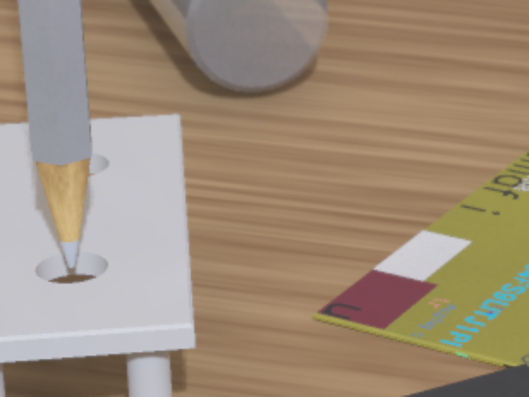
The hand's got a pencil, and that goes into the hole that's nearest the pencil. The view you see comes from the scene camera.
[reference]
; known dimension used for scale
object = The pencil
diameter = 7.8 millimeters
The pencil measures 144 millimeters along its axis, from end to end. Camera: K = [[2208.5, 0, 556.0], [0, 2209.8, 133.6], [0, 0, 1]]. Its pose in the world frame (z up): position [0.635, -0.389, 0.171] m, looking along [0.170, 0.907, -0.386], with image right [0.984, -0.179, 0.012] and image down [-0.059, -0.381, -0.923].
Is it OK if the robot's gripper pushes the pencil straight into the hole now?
Yes. It's lined up and straight, so guide it straight in.
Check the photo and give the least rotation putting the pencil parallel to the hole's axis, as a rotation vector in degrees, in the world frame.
[0, 0, 0]
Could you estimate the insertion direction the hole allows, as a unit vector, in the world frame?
[0.00, 0.00, -1.00]
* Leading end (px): (71, 266)
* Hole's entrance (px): (71, 267)
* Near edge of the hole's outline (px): (73, 283)
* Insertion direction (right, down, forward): [-0.01, 0.92, 0.39]
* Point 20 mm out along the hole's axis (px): (59, 112)
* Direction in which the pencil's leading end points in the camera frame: [-0.01, 0.92, 0.39]
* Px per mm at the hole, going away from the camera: 3.6
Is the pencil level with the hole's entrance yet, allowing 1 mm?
Yes
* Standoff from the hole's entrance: 0.2 mm
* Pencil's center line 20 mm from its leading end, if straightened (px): (59, 111)
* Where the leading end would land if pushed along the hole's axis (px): (71, 267)
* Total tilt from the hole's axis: 0.0°
